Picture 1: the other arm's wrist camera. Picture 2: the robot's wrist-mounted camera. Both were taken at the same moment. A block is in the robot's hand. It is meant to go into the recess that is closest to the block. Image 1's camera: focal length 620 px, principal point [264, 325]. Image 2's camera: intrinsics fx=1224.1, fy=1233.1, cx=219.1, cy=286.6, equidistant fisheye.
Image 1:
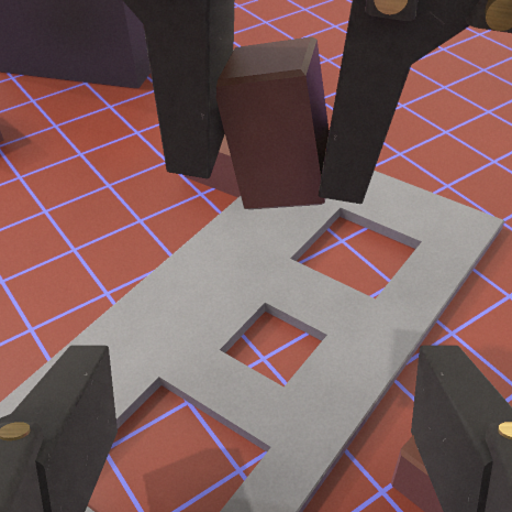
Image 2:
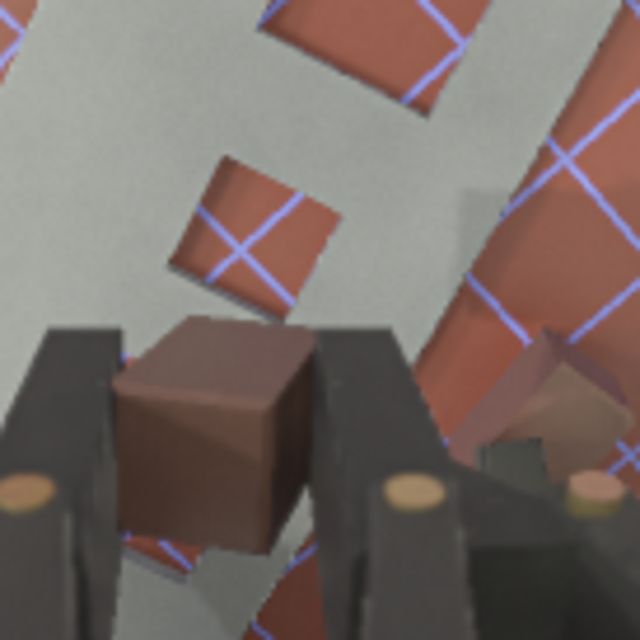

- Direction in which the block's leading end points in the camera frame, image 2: [0.28, -0.24, 0.93]
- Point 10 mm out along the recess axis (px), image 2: [249, 262]
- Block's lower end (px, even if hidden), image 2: [257, 386]
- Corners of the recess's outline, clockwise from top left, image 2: [223, 153], [345, 215], [282, 328], [164, 269]
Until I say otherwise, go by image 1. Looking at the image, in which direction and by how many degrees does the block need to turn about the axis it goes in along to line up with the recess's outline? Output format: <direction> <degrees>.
clockwise 26
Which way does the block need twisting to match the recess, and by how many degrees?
Clockwise, 26°
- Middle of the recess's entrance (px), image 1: [273, 342]
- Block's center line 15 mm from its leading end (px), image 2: [221, 431]
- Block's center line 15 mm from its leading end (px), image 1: [277, 119]
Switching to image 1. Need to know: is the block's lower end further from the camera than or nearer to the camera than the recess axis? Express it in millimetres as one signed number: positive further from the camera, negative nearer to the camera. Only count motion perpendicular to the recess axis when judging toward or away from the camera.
-1.4
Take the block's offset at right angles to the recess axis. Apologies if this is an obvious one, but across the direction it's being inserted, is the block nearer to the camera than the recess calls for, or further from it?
nearer
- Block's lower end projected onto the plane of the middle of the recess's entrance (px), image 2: [279, 248]
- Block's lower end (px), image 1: [290, 187]
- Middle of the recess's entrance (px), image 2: [253, 242]
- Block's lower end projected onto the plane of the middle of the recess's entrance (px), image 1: [288, 346]
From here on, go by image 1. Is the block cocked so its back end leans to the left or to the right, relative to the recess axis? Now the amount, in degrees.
10° left
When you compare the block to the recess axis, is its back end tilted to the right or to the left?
Left
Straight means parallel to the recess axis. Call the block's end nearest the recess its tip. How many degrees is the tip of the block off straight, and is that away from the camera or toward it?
7°, toward the camera
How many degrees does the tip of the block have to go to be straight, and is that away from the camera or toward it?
7°, away from the camera
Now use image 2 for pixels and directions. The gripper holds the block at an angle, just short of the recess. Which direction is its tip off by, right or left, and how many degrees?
Right, 12 degrees
